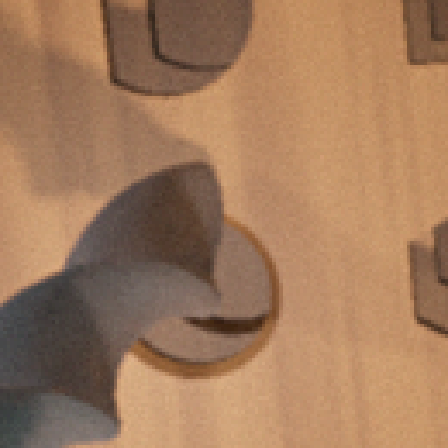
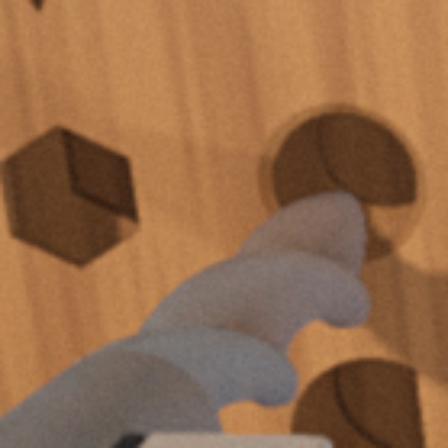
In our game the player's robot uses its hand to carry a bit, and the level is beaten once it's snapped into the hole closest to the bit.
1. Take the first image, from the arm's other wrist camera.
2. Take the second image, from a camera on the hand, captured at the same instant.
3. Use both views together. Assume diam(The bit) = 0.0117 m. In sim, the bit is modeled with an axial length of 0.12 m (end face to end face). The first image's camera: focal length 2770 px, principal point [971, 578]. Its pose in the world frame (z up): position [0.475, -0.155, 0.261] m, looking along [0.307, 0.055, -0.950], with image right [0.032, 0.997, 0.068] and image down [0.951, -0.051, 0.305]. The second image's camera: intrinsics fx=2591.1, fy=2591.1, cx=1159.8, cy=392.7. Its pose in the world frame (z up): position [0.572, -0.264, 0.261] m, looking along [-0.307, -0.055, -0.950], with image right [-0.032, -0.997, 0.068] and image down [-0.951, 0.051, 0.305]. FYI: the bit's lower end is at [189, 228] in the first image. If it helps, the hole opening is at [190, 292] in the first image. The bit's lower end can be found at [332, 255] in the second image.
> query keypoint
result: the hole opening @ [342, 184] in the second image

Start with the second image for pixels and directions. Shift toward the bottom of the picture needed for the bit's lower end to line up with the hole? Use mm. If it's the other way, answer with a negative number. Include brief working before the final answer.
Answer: Leading end at [332, 255], hole at [342, 184]
Gap along the axis ≈ 2.5 mm
Pushed straight in, it lands at [339, 248]
Its miss has a component of 63.6 px toward the bottom of the picture
Scale that way ≈ 11.0 px/mm
Offset = 63.6 / 11.0 = 5.8 mm
=> -5.8
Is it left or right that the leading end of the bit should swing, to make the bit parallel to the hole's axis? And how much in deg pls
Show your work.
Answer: Leading end at [332, 255]
50 mm back along its center line: [194, 380]
If it were straight, that would be at [164, 436]
The difference has a component of 35.9 px right
At about 14.65 px/mm, that's 35.9 / 14.65 = 2.5 mm
Its tail end leans asin(2.5 / 50) = 3° that way, so its leading end points left
=> 3° right
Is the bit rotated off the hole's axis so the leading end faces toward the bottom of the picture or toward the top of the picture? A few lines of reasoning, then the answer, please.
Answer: Leading end at [332, 255]
50 mm back along its center line: [194, 380]
If it were straight, that would be at [164, 436]
The difference has a component of 54.8 px toward the top of the picture
At about 13.72 px/mm, that's 54.8 / 13.72 = 4.0 mm
Its tail end leans asin(4.0 / 50) = 5° that way, so its leading end points toward the bottom of the picture
=> down
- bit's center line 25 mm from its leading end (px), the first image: [106, 319]
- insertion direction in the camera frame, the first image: [-0.07, -0.30, 0.95]
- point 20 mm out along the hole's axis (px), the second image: [285, 240]
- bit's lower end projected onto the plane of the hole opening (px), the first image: [195, 223]
